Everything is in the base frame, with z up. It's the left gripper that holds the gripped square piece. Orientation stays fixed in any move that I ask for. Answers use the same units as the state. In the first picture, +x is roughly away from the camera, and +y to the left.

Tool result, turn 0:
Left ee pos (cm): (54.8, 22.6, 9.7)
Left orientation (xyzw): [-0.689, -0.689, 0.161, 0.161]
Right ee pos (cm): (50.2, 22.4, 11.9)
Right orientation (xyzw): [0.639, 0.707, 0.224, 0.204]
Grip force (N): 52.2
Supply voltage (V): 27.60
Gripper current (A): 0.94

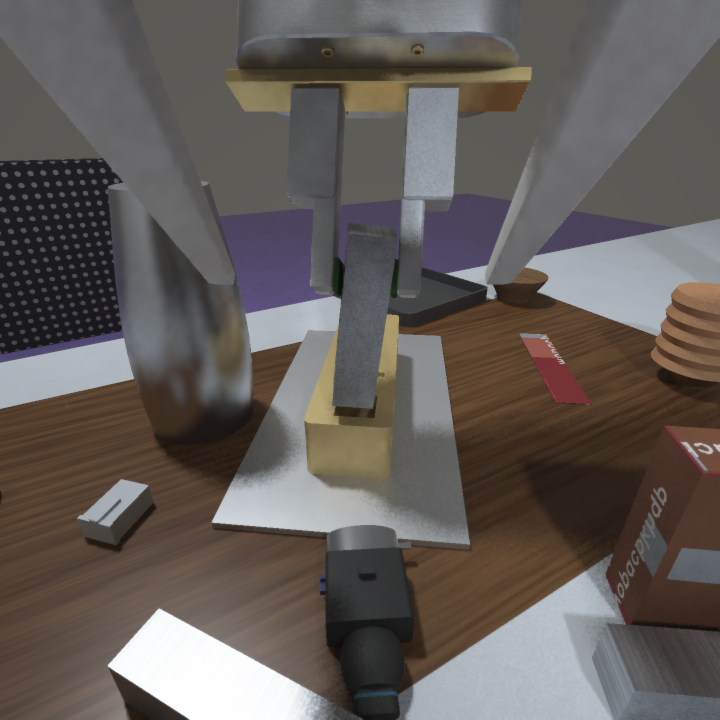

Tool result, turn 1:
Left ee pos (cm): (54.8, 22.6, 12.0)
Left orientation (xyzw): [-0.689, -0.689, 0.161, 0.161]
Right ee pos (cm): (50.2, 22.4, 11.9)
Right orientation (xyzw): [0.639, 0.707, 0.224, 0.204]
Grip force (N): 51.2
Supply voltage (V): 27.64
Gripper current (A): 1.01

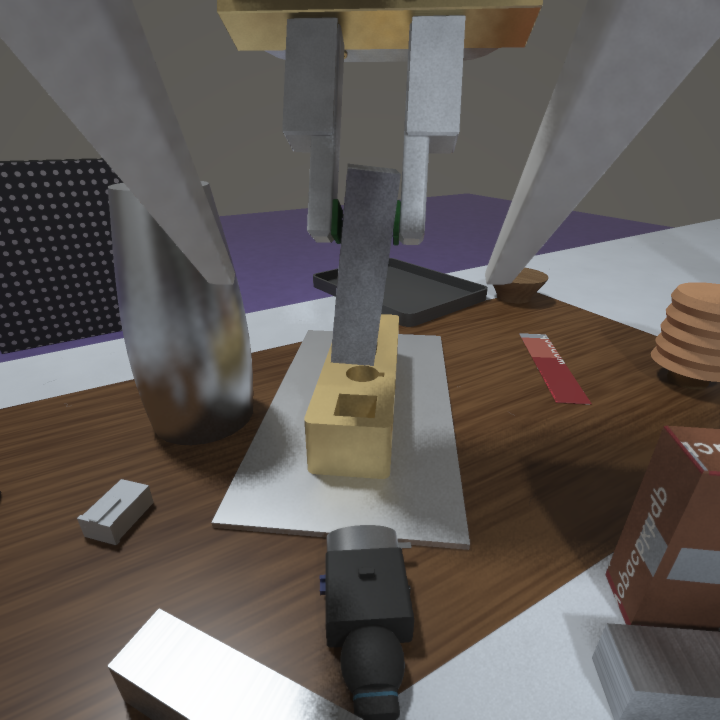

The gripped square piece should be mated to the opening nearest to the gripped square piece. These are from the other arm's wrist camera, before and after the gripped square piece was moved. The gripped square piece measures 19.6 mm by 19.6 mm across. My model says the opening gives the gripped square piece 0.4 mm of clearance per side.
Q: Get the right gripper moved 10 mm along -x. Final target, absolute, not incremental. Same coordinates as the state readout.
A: (49.2, 22.4, 11.9)
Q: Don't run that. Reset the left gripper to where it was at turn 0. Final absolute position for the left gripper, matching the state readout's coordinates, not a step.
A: (54.8, 22.6, 9.7)
